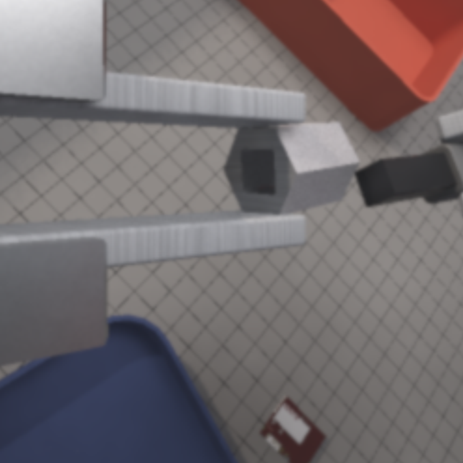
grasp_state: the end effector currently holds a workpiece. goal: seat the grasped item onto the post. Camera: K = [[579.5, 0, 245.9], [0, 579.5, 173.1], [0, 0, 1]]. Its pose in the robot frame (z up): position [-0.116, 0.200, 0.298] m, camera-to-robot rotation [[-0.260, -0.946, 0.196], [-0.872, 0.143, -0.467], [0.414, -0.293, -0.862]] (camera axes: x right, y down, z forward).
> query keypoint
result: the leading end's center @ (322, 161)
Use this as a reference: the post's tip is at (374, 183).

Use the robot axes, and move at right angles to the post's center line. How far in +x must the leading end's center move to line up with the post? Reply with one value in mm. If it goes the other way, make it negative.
-9.3
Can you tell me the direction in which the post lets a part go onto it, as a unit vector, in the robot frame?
[0.00, -0.98, -0.20]
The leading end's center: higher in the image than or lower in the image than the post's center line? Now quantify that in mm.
higher, 6.9 mm
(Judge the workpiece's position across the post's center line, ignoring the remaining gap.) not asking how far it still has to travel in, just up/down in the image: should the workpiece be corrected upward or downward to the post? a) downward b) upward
a
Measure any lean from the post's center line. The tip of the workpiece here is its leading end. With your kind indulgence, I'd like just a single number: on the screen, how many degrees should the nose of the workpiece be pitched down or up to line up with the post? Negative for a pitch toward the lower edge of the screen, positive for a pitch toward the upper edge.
-2°
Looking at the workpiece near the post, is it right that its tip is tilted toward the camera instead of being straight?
No
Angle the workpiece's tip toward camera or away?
toward
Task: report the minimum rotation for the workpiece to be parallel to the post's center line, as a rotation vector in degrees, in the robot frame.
[-6, 1, -4]
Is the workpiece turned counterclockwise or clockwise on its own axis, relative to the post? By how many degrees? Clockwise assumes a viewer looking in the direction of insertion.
clockwise, 24°
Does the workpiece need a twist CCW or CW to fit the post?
It needs a 24° twist CCW.
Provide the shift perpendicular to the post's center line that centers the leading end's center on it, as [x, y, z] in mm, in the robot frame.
[-9.3, -1.8, 8.8]
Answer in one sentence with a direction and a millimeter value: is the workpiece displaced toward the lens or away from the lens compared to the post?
It is displaced 10.9 mm away from the lens.
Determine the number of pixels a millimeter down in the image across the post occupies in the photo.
4.2
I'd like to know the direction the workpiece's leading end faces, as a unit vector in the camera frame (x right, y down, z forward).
[0.69, -0.11, 0.72]
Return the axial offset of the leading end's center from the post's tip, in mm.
5.2 mm
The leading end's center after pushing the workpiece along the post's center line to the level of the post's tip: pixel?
(336, 159)
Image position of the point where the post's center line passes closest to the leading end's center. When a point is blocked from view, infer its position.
(360, 185)
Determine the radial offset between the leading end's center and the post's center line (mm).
12.9 mm
